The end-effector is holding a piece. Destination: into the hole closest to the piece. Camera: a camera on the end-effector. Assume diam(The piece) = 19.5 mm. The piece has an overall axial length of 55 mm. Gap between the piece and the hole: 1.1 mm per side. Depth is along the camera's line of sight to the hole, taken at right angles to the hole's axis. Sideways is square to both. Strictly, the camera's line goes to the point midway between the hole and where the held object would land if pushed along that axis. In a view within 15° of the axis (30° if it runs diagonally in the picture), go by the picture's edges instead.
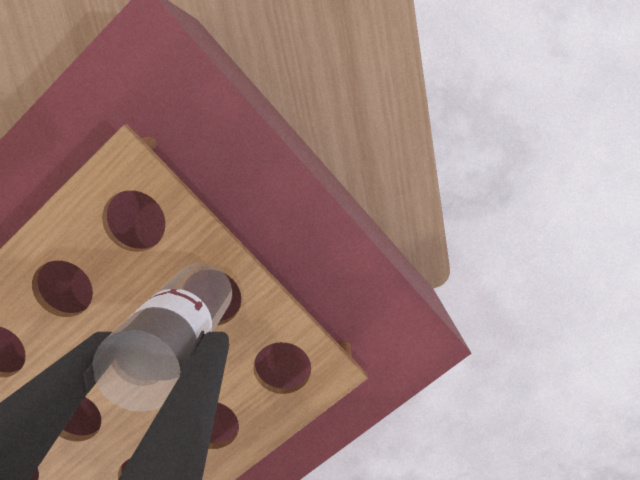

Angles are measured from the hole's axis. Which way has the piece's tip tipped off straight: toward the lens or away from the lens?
Away from the lens, by 2°.
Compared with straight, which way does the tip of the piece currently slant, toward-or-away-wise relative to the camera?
Away from the camera
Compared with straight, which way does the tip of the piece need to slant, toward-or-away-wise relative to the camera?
Toward the camera
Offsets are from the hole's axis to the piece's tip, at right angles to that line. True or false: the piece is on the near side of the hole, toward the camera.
True
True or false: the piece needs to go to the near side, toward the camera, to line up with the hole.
False
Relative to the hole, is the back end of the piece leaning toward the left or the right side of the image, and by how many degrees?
Toward the left side, 3 degrees
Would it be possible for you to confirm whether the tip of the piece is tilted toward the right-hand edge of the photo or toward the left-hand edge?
It is tilted toward the right-hand edge.
